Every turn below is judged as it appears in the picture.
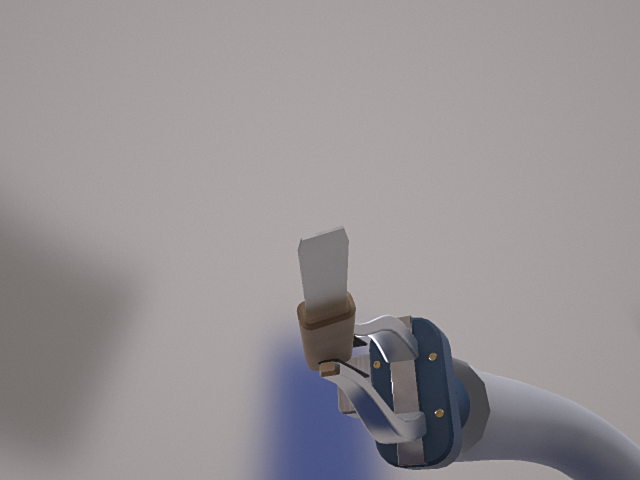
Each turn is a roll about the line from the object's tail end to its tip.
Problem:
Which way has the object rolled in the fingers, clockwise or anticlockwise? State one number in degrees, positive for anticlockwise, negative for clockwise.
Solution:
+17
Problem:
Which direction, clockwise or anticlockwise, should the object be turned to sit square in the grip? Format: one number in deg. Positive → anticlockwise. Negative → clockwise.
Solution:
-17
